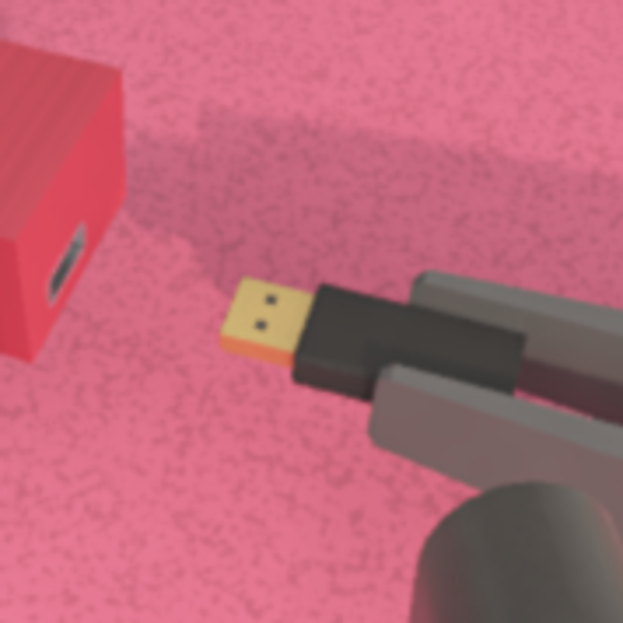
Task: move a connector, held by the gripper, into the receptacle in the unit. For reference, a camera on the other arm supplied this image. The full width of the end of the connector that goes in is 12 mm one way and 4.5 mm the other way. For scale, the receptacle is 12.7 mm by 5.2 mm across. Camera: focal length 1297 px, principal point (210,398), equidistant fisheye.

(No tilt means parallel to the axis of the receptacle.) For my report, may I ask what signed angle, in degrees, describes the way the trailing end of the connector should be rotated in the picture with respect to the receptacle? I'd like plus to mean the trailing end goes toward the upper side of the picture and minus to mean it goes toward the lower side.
-3°

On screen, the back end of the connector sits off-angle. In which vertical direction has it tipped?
Up

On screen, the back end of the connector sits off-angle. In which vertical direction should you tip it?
Down
